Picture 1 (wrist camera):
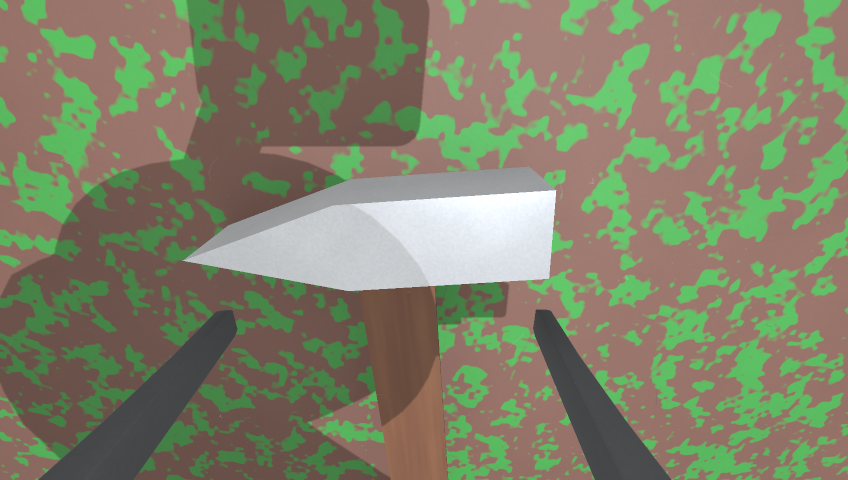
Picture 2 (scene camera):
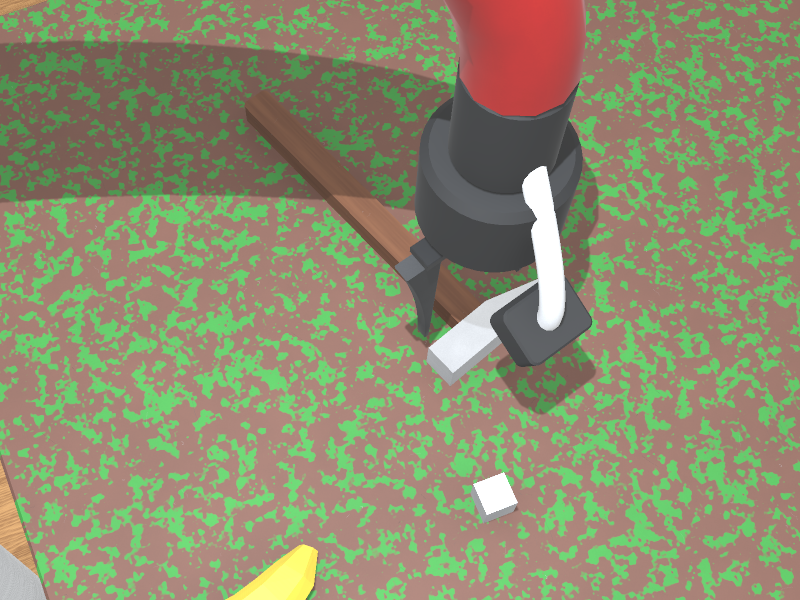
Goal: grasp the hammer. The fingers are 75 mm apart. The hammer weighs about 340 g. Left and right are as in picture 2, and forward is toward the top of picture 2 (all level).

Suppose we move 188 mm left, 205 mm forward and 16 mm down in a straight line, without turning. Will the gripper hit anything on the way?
No
